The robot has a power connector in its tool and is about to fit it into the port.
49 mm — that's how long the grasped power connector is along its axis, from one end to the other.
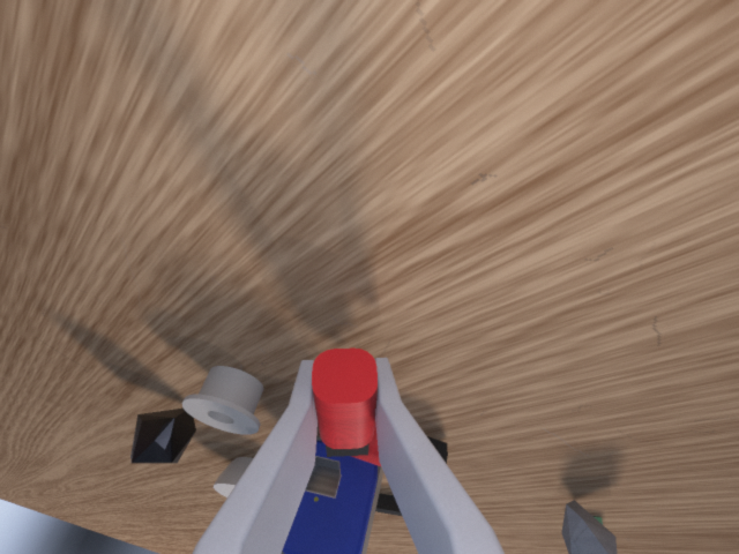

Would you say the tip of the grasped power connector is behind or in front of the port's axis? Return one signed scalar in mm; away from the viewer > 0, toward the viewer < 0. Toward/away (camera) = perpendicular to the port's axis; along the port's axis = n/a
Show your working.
Leading end at (347, 436), port at (322, 475)
Gap along the axis ≈ 57.3 mm
Pushed straight in, it lands at (353, 482)
Its miss has a component of 13.9 px toward the viewer
Scale that way ≈ 2.26 px/mm
Offset = 13.9 / 2.26 = 6.2 mm
=> -6.2

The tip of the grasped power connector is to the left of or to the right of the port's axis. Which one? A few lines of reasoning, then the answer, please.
Leading end at (347, 436), port at (322, 475)
Gap along the axis ≈ 57.3 mm
Pushed straight in, it lands at (353, 482)
Its miss has a component of 28.3 px to the right
Scale that way ≈ 2.23 px/mm
Offset = 28.3 / 2.23 = 12.7 mm
=> Right

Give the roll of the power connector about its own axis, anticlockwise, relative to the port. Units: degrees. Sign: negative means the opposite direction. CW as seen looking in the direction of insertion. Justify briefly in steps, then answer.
Across its leading end, its midline runs from (327, 437) to (367, 435)
Matched to the port, that would run from (327, 431) to (366, 441)
So it's rolled about 16° anticlockwise
=> 16

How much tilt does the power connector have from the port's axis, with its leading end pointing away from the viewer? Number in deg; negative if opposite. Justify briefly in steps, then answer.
Leading end at (347, 436)
30 mm back along its center line: (345, 402)
If it were straight, that would be at (343, 401)
The difference has a component of 1.3 px toward the viewer
At about 2.98 px/mm, that's 1.3 / 2.98 = 0.4 mm
Its back end leans asin(0.4 / 30) = 1° that way, so its leading end points away from the viewer
=> 1

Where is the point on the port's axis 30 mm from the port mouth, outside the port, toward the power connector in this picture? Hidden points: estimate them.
(316, 453)
